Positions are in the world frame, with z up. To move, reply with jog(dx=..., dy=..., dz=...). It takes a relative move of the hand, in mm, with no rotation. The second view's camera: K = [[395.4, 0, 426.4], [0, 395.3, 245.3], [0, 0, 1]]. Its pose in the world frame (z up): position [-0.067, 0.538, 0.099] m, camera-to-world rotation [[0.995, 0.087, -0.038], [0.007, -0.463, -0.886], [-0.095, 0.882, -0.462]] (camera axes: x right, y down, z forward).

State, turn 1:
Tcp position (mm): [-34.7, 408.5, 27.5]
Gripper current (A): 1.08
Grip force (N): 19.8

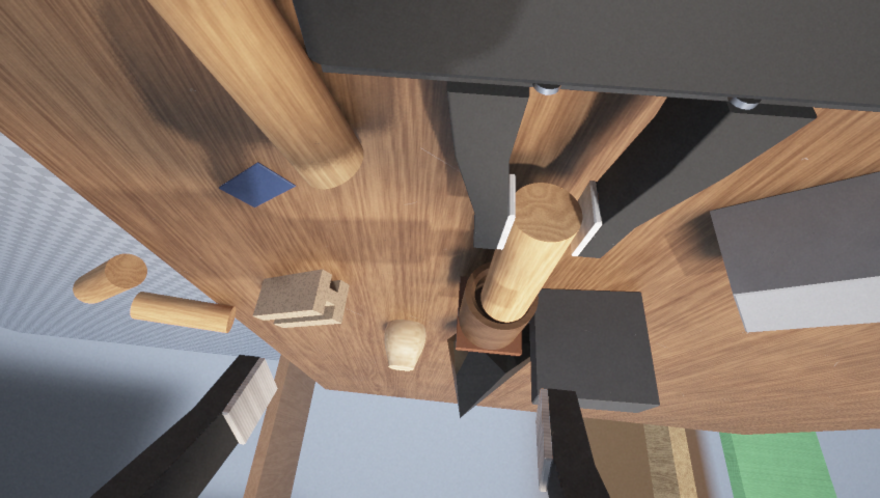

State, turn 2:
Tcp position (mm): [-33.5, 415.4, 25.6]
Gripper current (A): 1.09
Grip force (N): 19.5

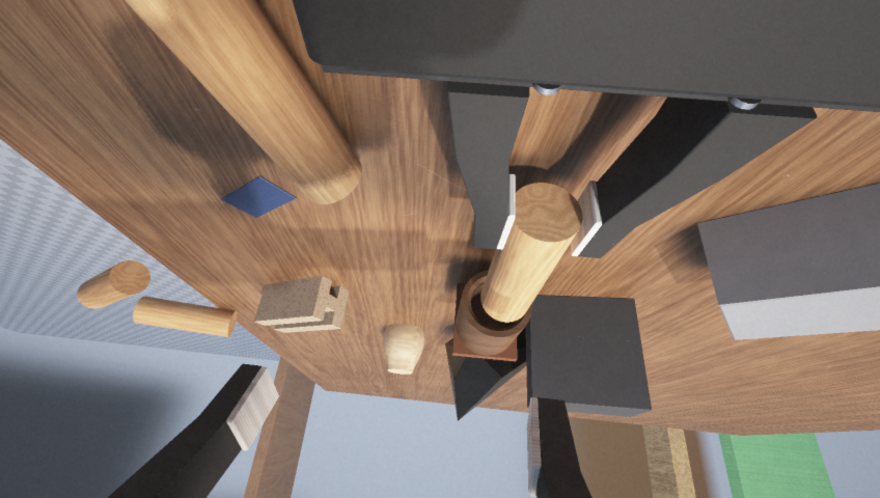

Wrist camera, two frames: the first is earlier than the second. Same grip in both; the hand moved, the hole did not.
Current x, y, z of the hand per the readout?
[-33.5, 415.4, 25.6]
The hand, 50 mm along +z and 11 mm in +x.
jog(dx=11.0, dy=0.0, dz=50.0)
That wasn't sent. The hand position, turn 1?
[-34.7, 408.5, 27.5]
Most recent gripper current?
1.09 A
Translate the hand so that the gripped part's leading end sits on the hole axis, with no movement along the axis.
jog(dx=-2.2, dy=0.0, dz=-1.8)
